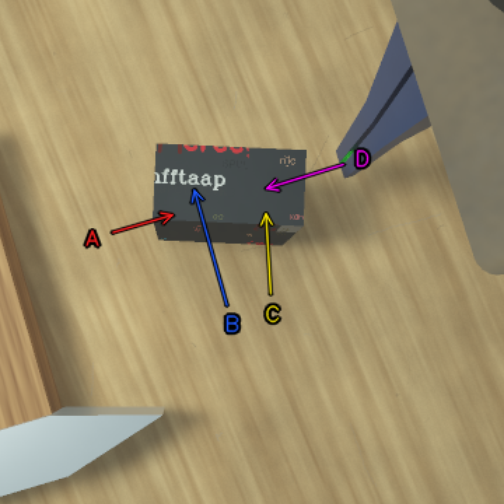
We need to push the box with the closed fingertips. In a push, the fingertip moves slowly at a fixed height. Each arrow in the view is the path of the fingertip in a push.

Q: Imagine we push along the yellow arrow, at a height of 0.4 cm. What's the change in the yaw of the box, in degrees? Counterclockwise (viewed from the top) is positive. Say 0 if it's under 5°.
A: 31
